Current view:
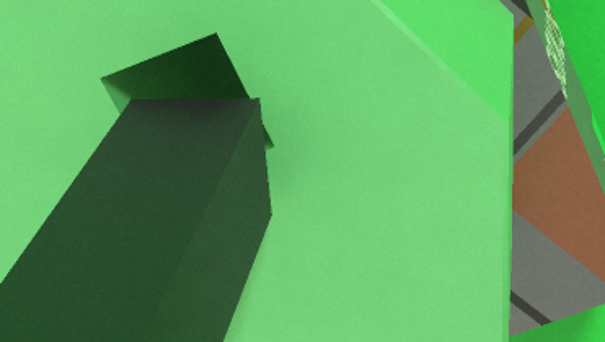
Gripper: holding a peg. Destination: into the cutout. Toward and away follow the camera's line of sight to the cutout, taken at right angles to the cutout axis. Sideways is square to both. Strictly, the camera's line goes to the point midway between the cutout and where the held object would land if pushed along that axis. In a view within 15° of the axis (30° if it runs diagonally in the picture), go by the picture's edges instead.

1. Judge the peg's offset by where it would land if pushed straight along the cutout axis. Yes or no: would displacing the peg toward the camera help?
Yes
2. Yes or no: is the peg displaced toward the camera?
No
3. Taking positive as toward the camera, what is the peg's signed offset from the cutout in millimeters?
-2.3 mm
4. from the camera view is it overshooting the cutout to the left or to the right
to the right
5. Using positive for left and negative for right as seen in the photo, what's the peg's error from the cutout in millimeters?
-3.2 mm
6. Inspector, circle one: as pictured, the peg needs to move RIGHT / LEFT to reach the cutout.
Left
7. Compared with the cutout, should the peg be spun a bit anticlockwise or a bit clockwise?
anticlockwise
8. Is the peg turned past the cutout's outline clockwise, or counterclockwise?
clockwise
